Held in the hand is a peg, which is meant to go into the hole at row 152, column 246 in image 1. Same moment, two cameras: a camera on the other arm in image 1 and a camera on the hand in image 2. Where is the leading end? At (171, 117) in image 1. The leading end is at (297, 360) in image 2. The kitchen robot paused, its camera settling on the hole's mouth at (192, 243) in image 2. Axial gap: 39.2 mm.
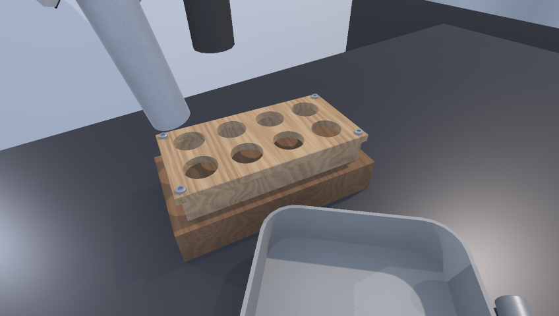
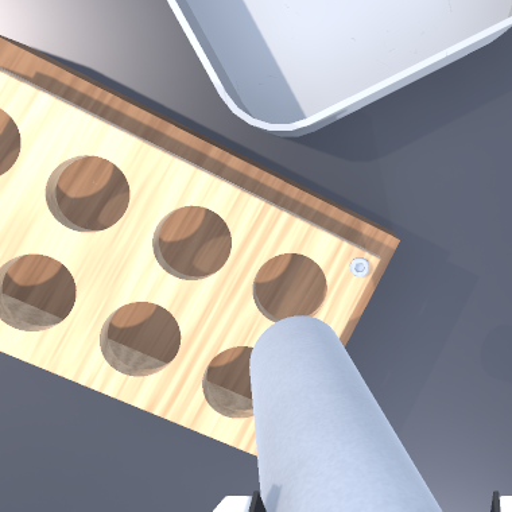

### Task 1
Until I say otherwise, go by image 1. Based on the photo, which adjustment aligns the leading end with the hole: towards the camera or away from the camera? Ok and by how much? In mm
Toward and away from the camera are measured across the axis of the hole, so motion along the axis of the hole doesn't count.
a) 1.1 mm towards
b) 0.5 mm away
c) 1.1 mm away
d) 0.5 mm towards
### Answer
c
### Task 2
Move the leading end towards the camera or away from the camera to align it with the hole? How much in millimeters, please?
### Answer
away, 1.1 mm
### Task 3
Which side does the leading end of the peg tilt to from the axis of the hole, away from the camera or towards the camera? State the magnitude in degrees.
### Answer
away, 6 deg
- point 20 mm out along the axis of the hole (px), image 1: (244, 130)
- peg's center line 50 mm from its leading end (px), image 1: (129, 40)
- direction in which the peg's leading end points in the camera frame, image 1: [0.14, 0.66, 0.74]
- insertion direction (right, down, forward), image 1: [0.01, 0.77, 0.64]
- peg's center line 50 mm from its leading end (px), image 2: (329, 459)
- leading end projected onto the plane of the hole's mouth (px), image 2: (306, 319)
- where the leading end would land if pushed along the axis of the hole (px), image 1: (185, 165)
